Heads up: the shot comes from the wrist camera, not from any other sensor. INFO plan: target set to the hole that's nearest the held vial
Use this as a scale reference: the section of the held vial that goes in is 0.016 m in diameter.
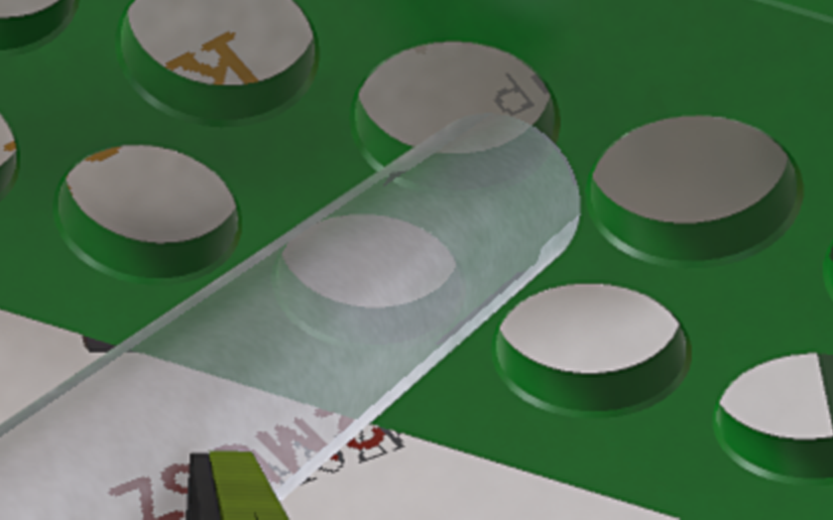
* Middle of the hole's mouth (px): (453,121)
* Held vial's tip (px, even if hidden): (502,189)
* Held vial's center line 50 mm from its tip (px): (262,374)
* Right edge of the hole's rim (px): (554,120)
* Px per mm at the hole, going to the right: 10.2
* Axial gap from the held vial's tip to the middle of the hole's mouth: 10.4 mm
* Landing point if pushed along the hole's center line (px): (498,120)
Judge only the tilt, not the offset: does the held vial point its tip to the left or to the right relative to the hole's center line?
Right
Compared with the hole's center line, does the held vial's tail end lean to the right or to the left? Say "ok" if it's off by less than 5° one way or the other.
Left
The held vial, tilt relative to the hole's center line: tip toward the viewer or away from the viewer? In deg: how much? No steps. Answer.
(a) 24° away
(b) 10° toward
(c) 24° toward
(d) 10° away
a
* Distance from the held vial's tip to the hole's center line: 4.4 mm
